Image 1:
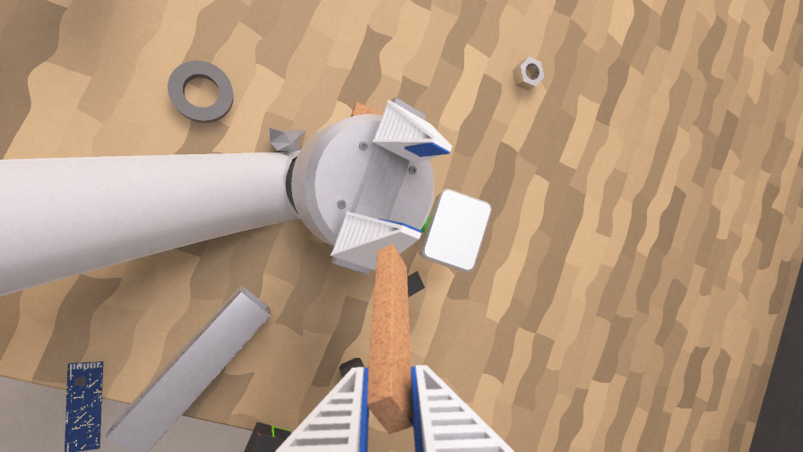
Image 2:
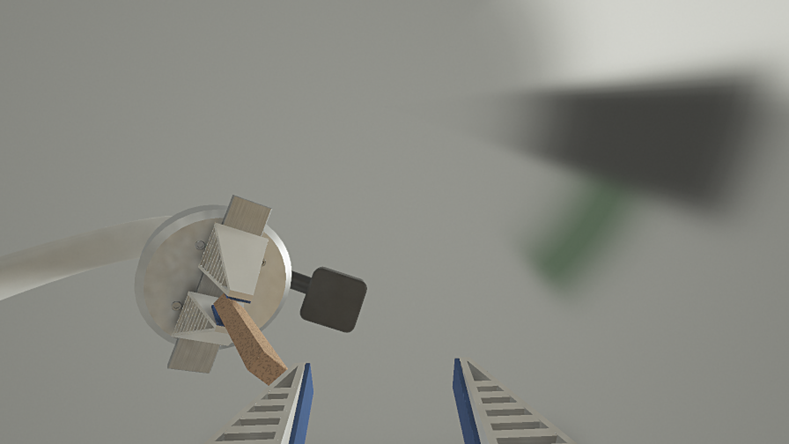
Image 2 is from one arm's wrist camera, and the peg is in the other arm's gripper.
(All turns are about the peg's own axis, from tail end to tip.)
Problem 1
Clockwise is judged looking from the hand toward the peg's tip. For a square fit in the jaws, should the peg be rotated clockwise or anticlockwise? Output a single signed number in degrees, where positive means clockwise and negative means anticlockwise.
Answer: 26

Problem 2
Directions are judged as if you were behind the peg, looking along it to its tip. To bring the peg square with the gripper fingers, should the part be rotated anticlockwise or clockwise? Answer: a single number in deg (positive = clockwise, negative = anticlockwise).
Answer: 26

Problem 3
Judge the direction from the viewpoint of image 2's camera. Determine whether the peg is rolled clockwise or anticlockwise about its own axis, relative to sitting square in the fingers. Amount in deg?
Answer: 26 deg clockwise

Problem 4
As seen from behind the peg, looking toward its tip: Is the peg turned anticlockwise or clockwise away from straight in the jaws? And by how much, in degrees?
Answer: 26 deg anticlockwise
